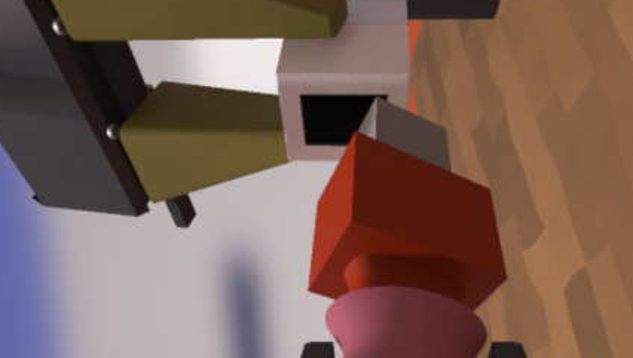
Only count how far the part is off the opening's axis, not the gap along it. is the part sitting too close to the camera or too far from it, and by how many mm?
too close to the camera, 3.5 mm
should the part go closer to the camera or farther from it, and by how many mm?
farther from the camera, 3.5 mm
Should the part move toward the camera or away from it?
away
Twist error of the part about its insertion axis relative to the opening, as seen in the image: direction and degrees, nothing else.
clockwise 26.5°
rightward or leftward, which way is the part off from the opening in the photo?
rightward
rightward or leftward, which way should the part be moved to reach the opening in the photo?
leftward
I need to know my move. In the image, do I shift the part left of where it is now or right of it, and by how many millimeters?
Left of it, 14.3 mm
